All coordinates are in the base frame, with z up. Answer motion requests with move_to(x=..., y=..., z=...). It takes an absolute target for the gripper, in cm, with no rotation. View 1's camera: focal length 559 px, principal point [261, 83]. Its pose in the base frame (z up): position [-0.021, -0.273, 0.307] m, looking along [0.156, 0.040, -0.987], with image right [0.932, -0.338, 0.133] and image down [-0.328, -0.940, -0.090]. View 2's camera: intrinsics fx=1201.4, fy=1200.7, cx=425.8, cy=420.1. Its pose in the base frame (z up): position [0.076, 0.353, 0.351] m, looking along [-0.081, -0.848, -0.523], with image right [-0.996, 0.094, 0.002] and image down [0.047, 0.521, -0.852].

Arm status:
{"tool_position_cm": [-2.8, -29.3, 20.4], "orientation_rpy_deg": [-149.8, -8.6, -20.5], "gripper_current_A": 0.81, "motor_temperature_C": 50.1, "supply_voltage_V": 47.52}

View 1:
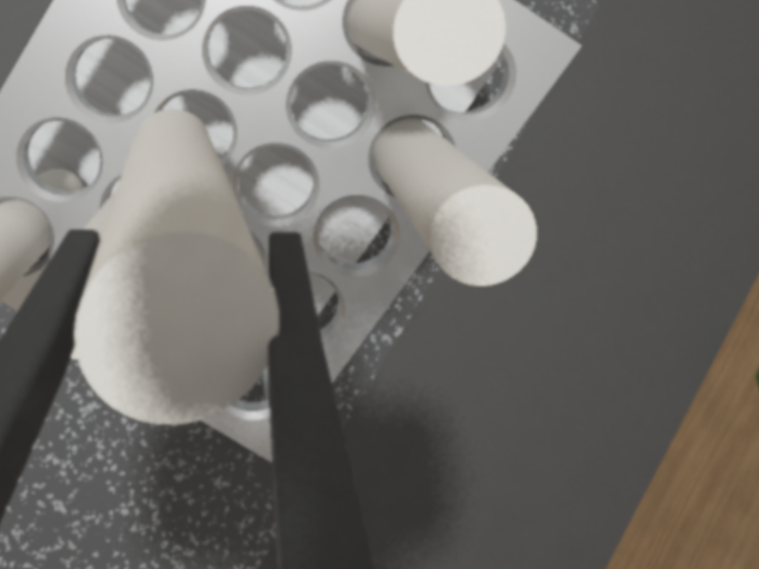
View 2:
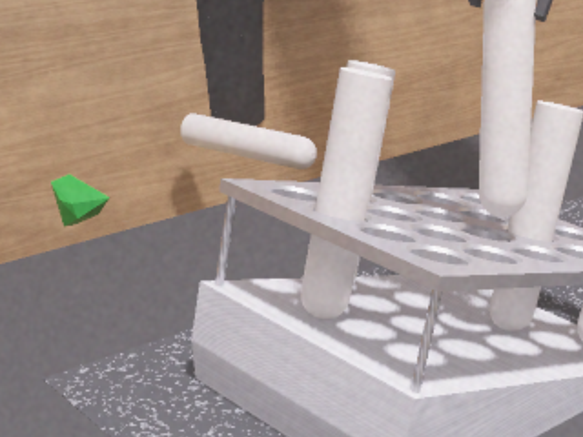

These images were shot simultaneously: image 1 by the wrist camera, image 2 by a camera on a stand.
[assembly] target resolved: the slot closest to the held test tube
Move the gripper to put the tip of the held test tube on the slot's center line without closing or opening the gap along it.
move_to(x=-2.2, y=-29.5, z=20.5)
